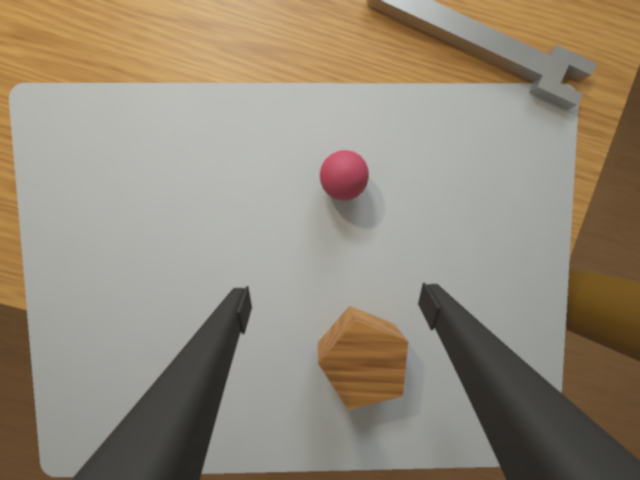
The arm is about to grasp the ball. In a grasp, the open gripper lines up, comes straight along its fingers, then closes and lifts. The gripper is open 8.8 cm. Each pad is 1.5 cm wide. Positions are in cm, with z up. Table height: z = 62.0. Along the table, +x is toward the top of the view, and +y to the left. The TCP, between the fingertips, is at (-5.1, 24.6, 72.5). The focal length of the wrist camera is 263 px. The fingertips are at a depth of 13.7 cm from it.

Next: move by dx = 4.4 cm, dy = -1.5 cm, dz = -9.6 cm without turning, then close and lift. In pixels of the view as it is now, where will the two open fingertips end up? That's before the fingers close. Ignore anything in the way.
(293, 215) and (394, 214)

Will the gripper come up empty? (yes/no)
yes
